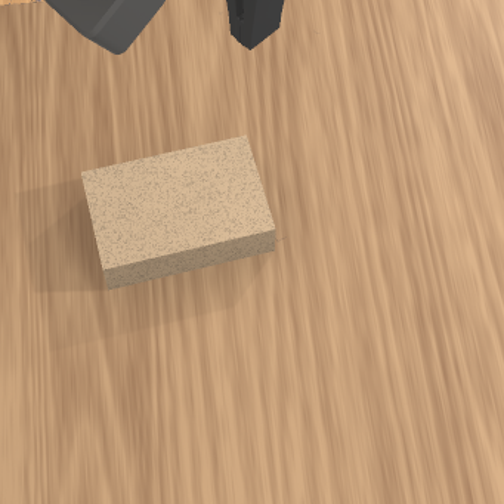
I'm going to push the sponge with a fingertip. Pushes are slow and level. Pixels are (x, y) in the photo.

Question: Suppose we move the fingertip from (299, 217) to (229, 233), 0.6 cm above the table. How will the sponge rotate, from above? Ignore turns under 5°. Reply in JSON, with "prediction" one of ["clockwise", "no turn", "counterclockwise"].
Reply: {"prediction": "clockwise"}
